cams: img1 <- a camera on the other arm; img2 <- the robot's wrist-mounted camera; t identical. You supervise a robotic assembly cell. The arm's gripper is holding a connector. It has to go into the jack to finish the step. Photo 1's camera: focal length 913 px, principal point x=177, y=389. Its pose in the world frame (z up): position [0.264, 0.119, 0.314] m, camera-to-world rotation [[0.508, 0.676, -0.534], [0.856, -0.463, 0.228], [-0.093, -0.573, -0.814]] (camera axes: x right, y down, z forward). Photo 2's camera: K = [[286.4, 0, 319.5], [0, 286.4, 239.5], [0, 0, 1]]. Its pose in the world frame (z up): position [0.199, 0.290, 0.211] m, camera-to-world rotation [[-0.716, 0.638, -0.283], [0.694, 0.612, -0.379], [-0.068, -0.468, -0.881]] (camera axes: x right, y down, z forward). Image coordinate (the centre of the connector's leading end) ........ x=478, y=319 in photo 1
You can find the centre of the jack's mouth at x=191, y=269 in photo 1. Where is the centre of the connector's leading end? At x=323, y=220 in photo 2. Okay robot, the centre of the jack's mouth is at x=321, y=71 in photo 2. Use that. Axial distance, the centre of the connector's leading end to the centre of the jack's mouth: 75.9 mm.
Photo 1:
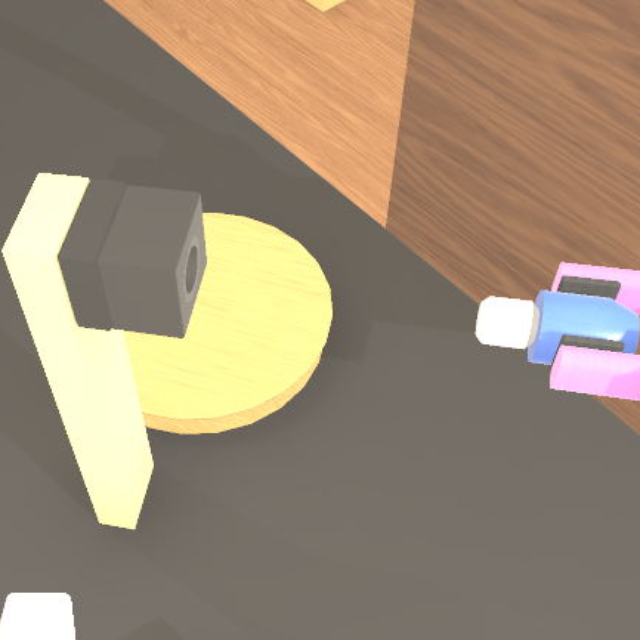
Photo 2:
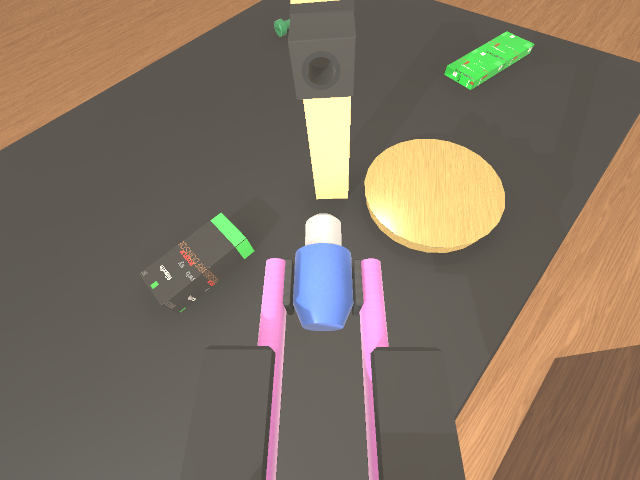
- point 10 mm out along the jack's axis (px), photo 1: x=227, y=273
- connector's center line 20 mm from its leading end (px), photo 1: x=560, y=329
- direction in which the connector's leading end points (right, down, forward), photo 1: [-0.97, -0.15, 0.21]
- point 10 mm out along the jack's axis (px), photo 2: x=320, y=85
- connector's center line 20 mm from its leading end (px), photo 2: x=323, y=272
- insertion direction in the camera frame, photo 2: [0.01, -0.88, 0.47]
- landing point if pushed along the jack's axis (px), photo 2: x=323, y=85
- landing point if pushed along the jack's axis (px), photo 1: x=194, y=283
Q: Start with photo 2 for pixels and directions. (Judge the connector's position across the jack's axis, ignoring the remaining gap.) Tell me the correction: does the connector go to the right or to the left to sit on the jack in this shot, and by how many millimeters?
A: To the left, 1.4 millimeters
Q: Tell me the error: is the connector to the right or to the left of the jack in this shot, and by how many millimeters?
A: To the right, 1.4 millimeters
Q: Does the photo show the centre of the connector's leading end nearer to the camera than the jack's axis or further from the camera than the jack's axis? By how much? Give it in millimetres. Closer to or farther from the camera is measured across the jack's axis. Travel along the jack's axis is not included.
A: 6.7 mm further
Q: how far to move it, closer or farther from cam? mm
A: closer, 6.7 mm
